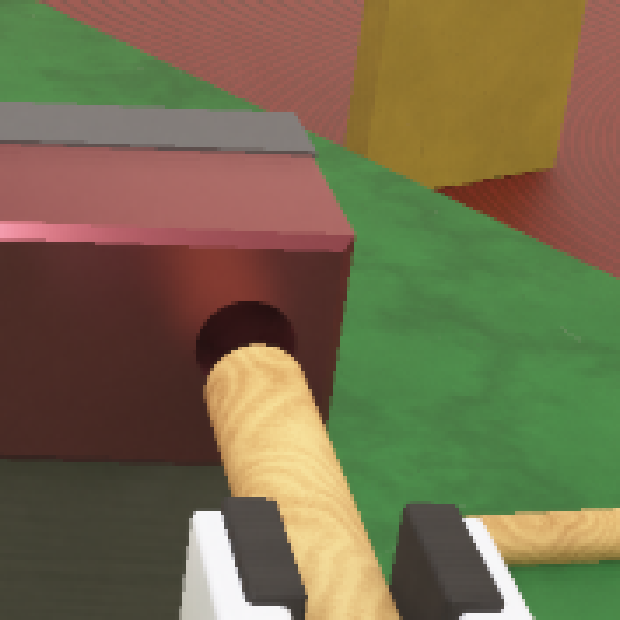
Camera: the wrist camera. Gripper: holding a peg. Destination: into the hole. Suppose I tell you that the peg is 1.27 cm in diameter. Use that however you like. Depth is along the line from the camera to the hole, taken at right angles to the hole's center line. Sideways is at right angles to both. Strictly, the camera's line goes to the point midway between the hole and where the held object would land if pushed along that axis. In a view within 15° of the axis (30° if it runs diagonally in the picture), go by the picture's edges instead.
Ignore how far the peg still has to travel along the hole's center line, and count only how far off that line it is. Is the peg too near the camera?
No
